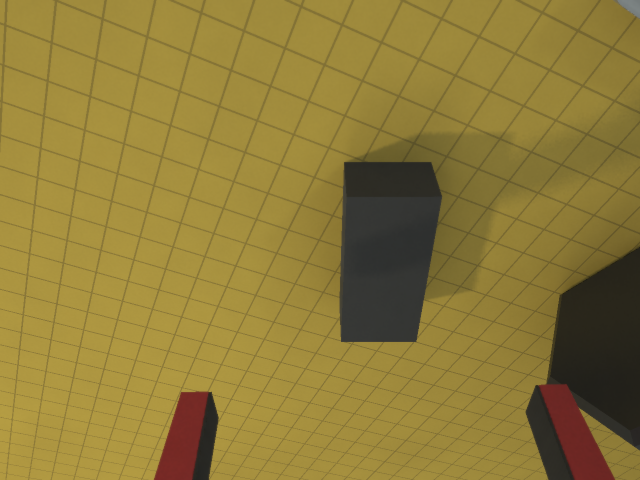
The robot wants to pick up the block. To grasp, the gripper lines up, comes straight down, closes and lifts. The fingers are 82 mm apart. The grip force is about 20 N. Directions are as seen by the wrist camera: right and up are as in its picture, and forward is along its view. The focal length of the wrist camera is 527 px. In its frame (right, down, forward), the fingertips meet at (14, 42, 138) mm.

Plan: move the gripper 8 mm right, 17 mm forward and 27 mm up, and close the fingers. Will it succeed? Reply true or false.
false

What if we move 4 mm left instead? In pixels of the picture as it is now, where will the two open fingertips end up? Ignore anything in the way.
(198, 406) and (512, 400)

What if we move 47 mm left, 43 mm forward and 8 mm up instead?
(104, 341) and (342, 336)
